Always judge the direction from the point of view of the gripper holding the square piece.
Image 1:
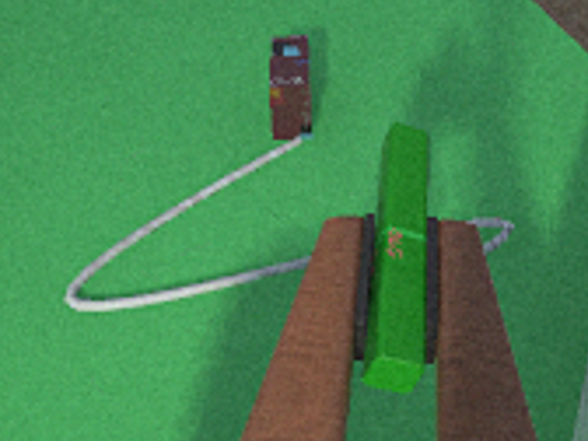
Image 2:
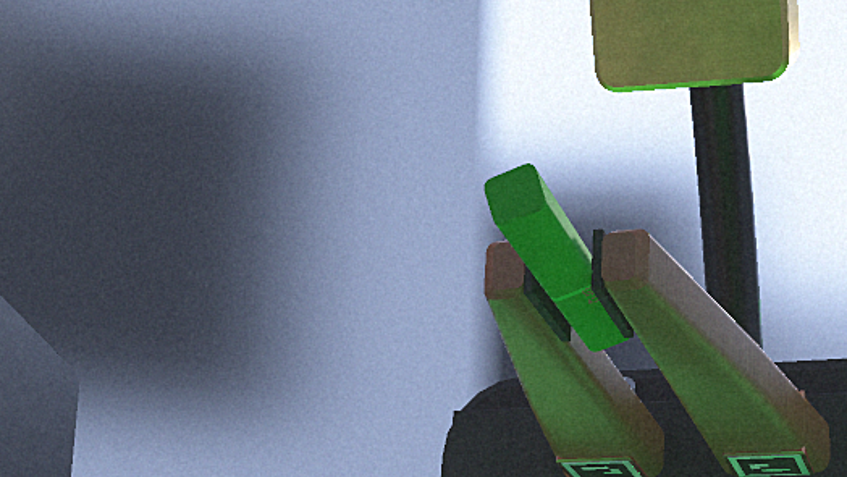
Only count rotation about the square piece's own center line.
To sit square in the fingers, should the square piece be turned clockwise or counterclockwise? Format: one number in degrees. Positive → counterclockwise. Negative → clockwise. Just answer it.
19
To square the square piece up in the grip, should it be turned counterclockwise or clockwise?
counterclockwise
